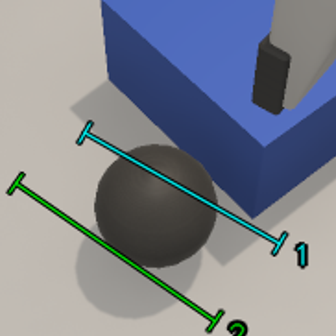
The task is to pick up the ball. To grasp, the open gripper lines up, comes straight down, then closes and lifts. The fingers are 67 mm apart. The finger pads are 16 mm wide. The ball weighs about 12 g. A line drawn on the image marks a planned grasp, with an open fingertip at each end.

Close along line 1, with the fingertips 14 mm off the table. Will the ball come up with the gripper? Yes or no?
Yes
